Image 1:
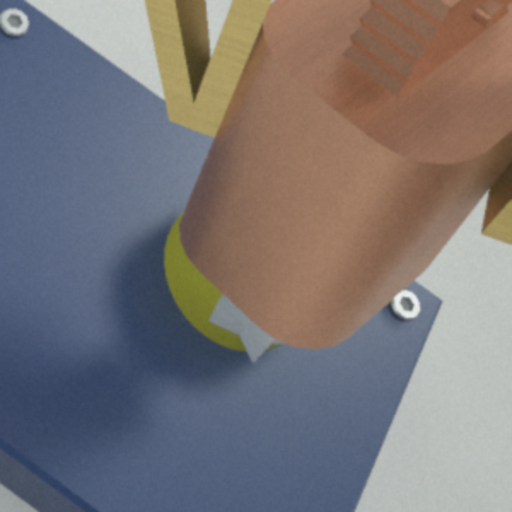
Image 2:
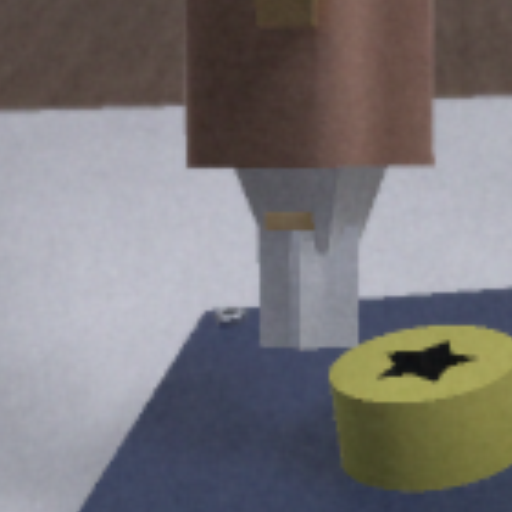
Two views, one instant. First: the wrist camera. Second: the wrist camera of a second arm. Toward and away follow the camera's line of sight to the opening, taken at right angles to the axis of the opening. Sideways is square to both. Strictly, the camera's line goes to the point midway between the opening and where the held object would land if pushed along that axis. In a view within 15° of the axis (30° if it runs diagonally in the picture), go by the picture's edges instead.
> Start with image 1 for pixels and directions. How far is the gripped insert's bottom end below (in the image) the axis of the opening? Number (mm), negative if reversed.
6.3

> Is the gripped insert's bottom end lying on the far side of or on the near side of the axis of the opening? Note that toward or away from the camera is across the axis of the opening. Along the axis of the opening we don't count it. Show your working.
Image 1: tip at (256, 320), opening at (279, 249)
Image 2: tip at (313, 345), opening at (425, 362)
Let g be the gap along the axis, d the offset away from image 1's camera, and s the offset downward in image 1
s ≈ 6.3 mm
In image 1 it looks -6.7 mm out along the axis: 0.6 g + 0.8 d - 0.03 s = -6.7
In image 2 it looks 3.5 mm out along the axis: 0.92 g - 0.24 d - 0.3 s = 3.5
Solving: g = 3.1 mm, d = -10.5 mm
Final answer: near side

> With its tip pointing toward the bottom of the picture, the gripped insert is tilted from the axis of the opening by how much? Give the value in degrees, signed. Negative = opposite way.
17

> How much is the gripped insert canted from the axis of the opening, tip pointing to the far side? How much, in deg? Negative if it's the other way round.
5

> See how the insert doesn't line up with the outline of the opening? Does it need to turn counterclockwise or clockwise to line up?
counterclockwise

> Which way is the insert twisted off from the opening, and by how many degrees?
Clockwise, 20°

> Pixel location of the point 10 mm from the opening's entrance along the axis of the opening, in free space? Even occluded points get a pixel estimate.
(324, 224)

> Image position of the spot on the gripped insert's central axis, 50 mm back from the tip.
(418, 46)

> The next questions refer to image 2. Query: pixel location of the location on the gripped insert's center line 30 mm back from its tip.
(310, 76)

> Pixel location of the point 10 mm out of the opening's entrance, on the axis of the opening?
(414, 278)

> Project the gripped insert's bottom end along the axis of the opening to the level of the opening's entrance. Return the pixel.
(316, 371)

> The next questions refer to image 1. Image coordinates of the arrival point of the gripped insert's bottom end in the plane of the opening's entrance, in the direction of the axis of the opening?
(243, 327)

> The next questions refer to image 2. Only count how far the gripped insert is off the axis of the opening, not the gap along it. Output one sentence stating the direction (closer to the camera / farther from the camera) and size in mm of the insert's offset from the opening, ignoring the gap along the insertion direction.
The insert is 2.1 mm farther from the camera.

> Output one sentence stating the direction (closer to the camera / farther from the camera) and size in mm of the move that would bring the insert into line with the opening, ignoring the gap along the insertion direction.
Move it 2.1 mm closer to the camera.
